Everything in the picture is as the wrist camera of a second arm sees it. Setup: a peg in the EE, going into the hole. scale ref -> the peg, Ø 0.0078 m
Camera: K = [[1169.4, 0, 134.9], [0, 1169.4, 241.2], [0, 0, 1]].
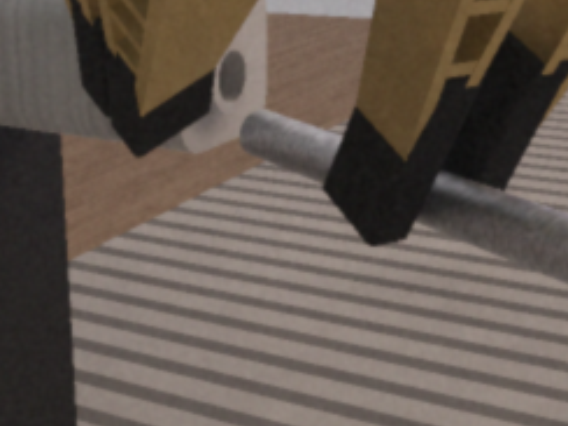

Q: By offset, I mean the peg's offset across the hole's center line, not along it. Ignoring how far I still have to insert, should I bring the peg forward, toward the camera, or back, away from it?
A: I should bring it forward.

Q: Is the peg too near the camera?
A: No

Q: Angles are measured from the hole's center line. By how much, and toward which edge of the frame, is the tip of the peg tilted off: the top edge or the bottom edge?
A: 7° toward the top edge

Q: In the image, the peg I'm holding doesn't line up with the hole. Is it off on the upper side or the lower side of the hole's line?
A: lower

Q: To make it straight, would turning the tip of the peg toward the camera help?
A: Yes

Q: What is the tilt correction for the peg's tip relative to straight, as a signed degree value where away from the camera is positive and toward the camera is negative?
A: -26°

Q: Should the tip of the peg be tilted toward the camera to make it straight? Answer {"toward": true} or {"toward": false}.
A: {"toward": true}
